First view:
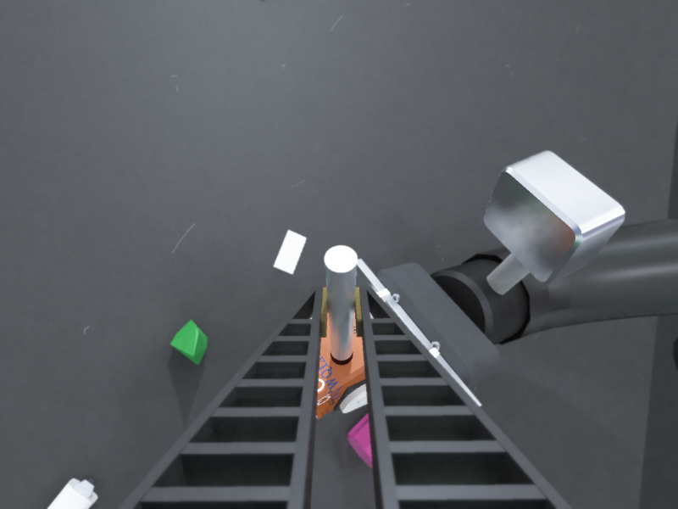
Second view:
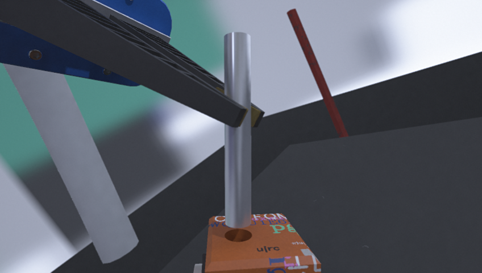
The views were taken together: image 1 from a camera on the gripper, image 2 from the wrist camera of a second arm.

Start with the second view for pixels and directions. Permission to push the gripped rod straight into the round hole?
Yes. It's lined up and straight, so guide it straight in.
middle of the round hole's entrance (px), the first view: [341, 354]
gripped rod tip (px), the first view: [341, 349]
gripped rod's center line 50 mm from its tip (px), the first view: [341, 285]
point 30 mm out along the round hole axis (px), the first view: [341, 321]
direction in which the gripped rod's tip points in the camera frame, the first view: [0.01, 0.60, 0.80]
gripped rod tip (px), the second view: [238, 222]
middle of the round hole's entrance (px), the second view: [238, 235]
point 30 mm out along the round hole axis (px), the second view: [237, 150]
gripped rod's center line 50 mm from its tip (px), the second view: [237, 79]
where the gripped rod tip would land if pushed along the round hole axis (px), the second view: [238, 235]
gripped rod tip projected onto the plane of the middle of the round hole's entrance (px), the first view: [341, 354]
